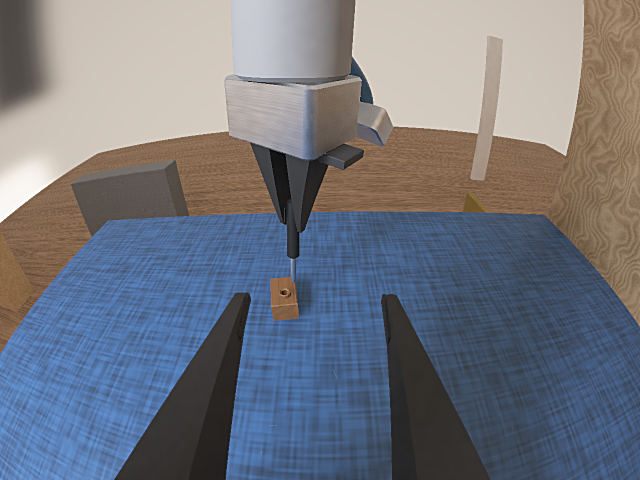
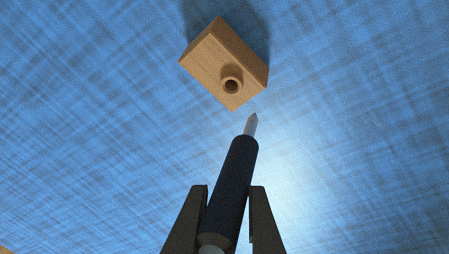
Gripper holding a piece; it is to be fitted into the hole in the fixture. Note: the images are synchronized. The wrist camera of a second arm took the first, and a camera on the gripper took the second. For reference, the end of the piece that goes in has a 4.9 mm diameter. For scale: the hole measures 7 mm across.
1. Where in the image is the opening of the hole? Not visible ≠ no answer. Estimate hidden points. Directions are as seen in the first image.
(284, 291)
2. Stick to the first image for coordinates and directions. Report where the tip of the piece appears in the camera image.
(293, 283)
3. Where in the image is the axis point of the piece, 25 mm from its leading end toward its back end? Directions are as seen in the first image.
(293, 259)
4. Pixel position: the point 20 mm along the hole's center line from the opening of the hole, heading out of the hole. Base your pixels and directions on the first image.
(282, 276)
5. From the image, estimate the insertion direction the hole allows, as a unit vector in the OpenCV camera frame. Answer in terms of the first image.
[0.04, 0.82, 0.57]
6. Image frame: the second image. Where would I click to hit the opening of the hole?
(230, 86)
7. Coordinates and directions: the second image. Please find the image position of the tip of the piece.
(255, 113)
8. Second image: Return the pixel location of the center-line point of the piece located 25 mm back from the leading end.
(246, 140)
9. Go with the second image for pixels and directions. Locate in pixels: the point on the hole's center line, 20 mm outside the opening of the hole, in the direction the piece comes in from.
(224, 107)
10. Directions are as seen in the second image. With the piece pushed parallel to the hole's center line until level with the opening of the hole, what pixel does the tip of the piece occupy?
(259, 90)
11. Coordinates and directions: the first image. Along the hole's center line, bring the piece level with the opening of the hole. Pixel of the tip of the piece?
(294, 298)
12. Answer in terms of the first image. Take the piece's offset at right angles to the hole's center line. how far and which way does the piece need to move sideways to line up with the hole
9 mm left
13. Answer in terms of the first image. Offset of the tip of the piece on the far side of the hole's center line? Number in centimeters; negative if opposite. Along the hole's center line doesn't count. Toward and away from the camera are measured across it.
-1.1
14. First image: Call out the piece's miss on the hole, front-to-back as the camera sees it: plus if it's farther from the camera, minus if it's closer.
-11 mm
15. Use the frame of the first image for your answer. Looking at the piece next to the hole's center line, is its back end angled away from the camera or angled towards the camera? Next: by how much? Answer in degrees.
8.0 degrees away
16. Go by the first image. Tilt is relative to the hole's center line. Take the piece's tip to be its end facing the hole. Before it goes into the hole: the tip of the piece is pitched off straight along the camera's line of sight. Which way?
Toward the lens
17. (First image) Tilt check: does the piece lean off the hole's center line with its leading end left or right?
left
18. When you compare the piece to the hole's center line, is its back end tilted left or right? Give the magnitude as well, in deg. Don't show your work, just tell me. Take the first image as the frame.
4.9 degrees right
